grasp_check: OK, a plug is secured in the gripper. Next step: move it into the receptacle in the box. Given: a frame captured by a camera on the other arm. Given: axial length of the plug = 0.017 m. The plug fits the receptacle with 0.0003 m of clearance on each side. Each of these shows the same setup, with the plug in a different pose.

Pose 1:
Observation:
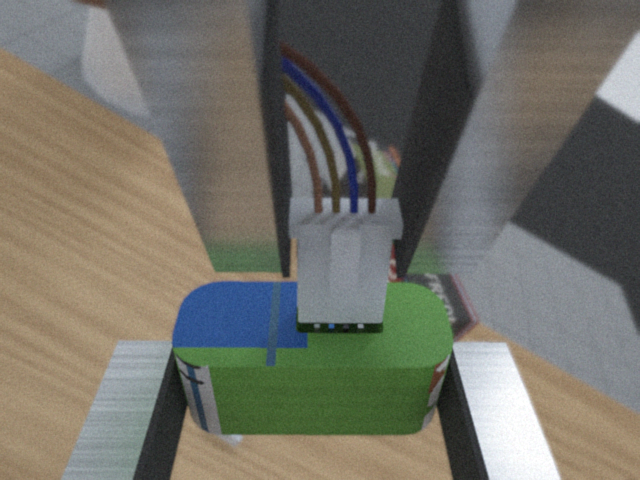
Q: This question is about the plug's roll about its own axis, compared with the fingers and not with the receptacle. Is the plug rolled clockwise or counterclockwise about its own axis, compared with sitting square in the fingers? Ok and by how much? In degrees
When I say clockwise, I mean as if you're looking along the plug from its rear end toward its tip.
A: 0°

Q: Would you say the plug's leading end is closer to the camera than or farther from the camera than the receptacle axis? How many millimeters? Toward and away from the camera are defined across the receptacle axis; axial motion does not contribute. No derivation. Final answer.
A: 0.0 mm
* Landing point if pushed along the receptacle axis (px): [339, 318]
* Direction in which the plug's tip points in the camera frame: [-0.01, 0.77, 0.64]
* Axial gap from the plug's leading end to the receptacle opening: 1.4 mm

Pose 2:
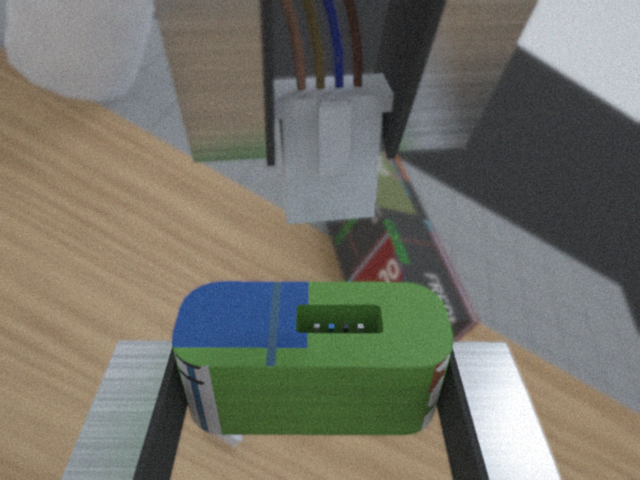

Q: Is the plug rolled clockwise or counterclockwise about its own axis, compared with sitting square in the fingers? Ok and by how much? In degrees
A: 0°

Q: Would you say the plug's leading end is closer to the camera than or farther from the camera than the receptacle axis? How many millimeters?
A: 5.7 mm farther
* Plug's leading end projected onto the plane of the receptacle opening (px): [326, 287]
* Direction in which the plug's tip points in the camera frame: [0.00, 0.75, 0.66]
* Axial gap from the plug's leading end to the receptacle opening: 13.8 mm

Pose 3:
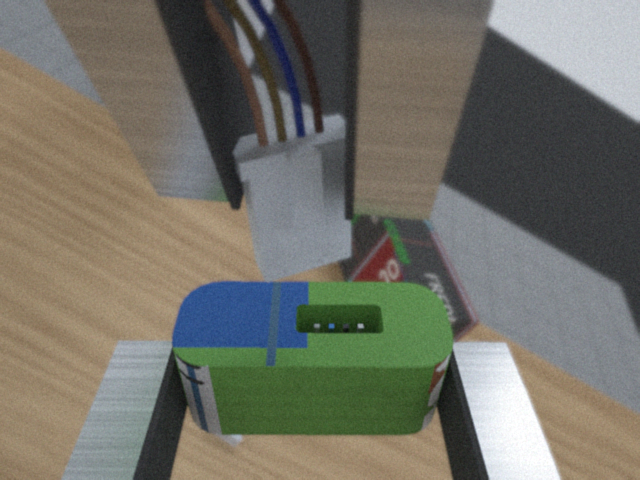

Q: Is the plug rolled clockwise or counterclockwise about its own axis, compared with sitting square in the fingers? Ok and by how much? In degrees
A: 29° counterclockwise

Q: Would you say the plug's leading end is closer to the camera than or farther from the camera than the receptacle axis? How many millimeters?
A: 0.2 mm closer
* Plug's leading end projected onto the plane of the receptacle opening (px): [304, 318]
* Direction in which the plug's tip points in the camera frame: [0.05, 0.77, 0.64]
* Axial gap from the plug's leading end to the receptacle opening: 10.7 mm
